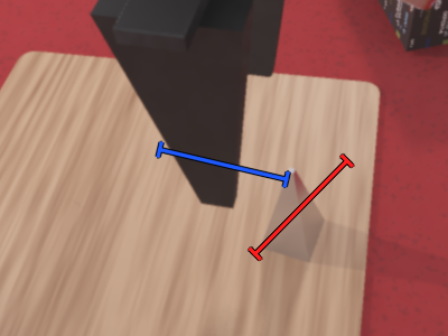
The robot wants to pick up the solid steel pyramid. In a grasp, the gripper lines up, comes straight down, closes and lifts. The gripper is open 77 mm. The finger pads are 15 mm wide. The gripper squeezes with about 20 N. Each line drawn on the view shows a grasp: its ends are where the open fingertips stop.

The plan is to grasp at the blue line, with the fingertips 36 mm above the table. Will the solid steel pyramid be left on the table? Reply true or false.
true
